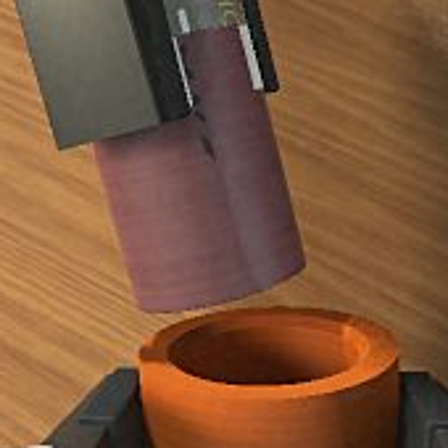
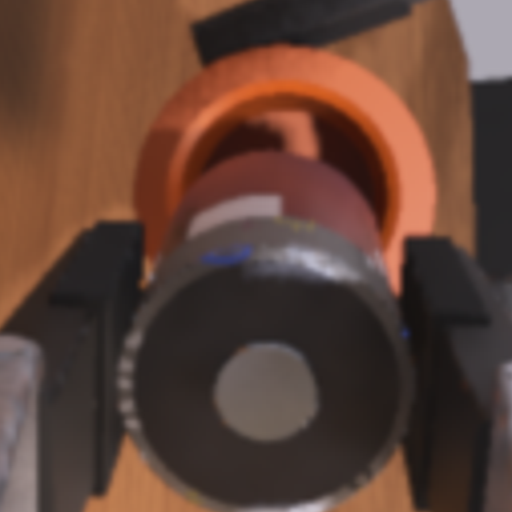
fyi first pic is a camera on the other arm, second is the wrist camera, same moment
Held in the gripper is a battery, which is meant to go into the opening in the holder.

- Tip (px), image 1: (221, 285)
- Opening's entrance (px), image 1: (268, 346)
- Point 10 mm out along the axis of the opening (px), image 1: (266, 295)
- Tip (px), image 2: (272, 255)
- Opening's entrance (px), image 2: (283, 195)
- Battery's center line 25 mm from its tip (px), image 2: (270, 300)
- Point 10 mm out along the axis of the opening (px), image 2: (283, 194)
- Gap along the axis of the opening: 11 mm
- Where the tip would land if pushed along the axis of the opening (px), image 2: (274, 253)
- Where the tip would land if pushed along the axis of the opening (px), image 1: (224, 339)
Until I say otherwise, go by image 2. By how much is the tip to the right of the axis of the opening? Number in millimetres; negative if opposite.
-2
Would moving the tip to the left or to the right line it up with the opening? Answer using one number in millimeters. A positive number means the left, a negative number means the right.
-2
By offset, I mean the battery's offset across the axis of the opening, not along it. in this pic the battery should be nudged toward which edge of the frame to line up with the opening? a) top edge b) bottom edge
a
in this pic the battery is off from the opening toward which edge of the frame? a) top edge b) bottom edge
b
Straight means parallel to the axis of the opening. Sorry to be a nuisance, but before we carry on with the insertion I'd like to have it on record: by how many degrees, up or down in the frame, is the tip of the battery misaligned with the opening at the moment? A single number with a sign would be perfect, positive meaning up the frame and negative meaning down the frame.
+12°
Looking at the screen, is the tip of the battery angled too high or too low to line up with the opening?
Too high
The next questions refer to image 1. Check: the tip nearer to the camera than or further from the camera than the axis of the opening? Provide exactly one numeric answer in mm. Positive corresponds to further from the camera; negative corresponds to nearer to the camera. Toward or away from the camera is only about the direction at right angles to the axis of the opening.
5
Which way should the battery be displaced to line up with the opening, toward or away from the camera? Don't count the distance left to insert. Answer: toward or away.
toward
